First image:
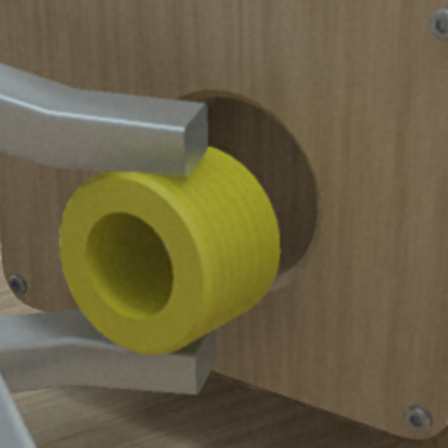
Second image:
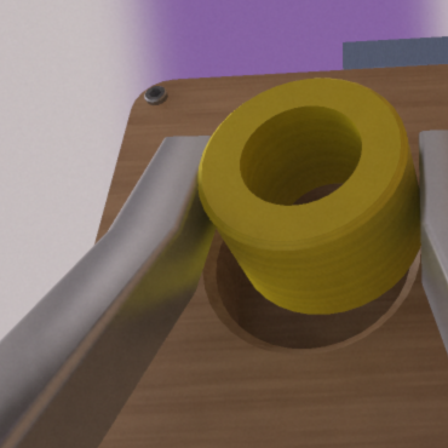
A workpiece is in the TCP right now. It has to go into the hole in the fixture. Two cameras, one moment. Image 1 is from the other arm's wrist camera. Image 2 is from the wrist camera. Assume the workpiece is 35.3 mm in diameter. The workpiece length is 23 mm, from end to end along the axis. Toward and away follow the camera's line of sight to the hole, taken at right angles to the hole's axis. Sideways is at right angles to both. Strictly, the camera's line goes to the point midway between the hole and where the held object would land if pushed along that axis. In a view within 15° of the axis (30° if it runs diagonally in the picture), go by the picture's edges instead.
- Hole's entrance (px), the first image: [225, 194]
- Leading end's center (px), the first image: [201, 232]
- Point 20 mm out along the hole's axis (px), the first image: [164, 227]
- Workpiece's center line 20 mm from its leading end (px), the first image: [138, 260]
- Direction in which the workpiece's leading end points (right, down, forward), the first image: [0.68, -0.27, 0.68]
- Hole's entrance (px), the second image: [312, 251]
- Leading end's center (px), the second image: [331, 227]
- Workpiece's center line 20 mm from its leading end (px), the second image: [305, 165]
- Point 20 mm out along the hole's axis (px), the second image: [292, 193]
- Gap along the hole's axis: 0.008 m
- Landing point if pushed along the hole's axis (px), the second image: [338, 249]
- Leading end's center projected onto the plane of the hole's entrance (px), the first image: [225, 218]
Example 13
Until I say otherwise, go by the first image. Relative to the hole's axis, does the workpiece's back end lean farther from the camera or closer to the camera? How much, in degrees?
Closer, 3°
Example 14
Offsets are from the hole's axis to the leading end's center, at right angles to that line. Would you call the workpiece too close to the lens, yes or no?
No
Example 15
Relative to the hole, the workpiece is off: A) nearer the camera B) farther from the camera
B
